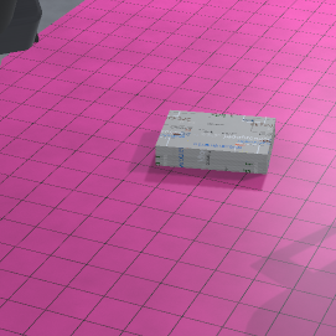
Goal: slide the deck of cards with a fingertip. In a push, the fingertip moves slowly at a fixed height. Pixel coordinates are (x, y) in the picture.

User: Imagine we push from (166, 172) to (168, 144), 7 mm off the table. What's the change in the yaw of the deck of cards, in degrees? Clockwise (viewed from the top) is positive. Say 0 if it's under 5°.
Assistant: 29
